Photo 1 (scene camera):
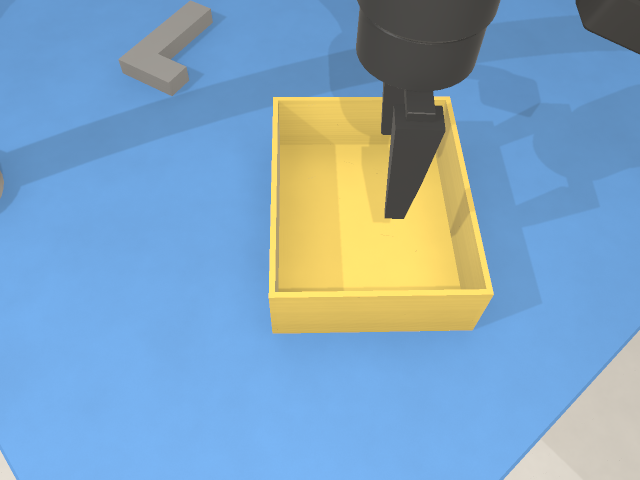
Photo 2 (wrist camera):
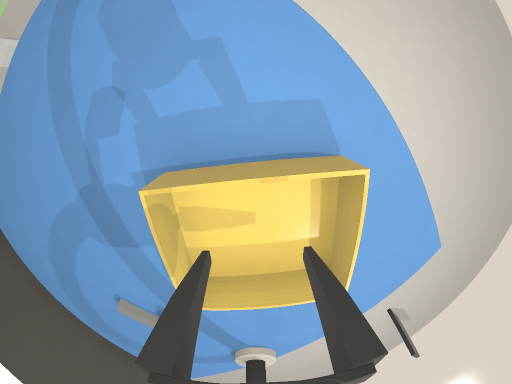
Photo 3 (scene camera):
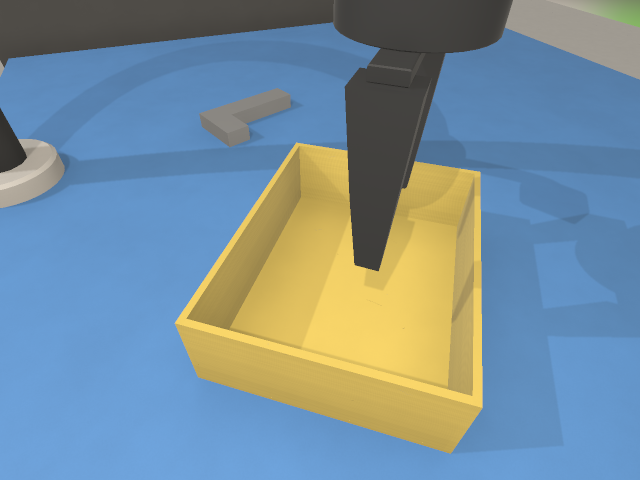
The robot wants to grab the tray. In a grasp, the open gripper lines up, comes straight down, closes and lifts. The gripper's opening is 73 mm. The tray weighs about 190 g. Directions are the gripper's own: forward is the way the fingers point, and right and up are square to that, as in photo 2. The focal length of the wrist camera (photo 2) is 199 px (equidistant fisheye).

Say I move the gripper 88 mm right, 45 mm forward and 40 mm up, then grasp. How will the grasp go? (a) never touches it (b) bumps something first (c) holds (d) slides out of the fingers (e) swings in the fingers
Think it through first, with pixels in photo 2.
Open fingertips: [311, 184] and [376, 182]
Their height above the table: 20 mm
Way in: clear.
The fingers overlap it by 35 mm from their tips.
Width at the pads: 4 mm
Once gripped, the pads press on it head-on.
Weight: about 190 g
Center of mass: [259, 236], 102 mm horizontally from the middle of where it's gripped
The pads can hold that.
Answer: c
